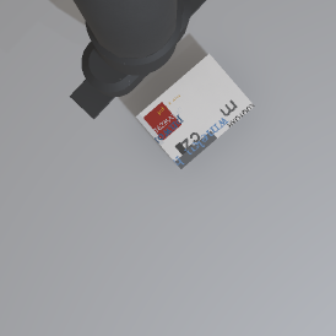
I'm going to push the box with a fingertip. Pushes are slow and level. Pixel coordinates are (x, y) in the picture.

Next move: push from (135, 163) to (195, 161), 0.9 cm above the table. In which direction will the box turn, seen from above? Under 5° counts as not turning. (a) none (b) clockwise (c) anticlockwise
c
